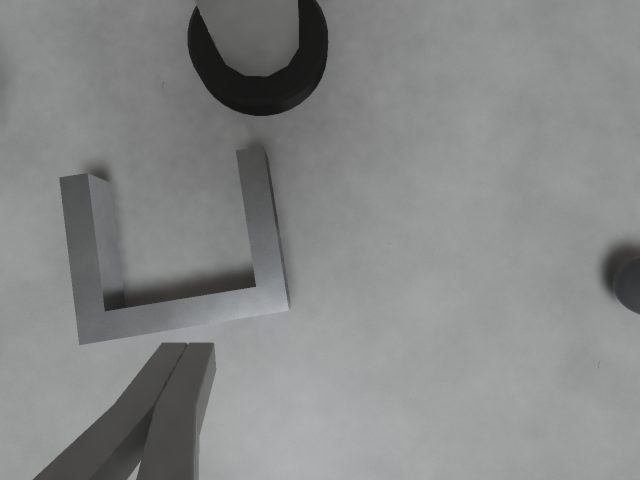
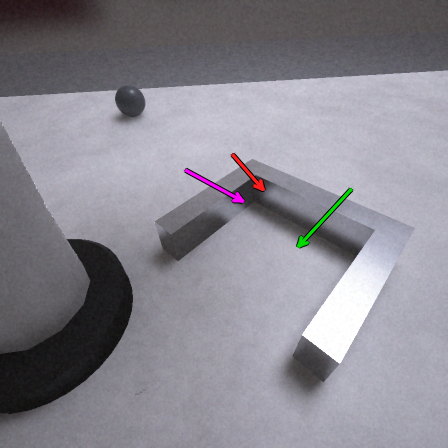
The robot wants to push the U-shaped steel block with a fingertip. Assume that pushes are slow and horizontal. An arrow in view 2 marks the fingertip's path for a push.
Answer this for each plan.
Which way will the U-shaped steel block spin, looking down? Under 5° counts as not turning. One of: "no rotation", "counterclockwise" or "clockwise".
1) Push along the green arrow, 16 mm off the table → clockwise
